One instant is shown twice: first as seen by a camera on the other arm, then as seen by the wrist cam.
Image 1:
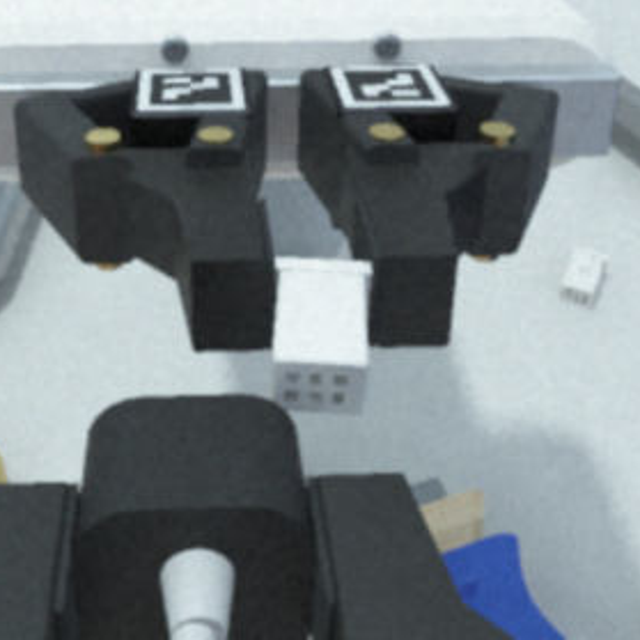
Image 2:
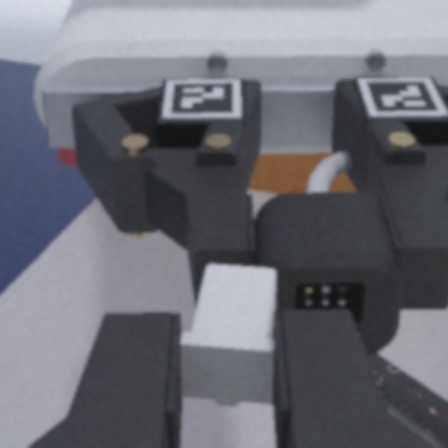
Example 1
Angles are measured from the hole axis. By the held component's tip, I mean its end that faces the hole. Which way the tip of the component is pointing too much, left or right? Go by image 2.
It points too much to the right.

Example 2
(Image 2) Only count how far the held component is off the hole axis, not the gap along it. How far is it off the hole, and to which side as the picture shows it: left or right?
12 mm to the left

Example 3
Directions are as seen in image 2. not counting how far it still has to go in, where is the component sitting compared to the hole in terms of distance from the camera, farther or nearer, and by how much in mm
nearer, 7 mm

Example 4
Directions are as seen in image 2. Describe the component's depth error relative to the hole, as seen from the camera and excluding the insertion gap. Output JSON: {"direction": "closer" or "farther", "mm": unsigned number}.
{"direction": "closer", "mm": 7}

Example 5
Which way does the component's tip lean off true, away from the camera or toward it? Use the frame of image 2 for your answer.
Away
